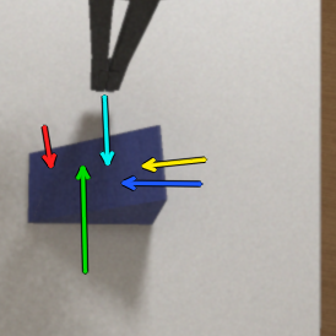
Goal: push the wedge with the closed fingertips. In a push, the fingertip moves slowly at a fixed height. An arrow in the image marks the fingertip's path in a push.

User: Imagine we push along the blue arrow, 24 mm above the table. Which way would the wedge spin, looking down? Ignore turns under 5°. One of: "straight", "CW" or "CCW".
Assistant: CW
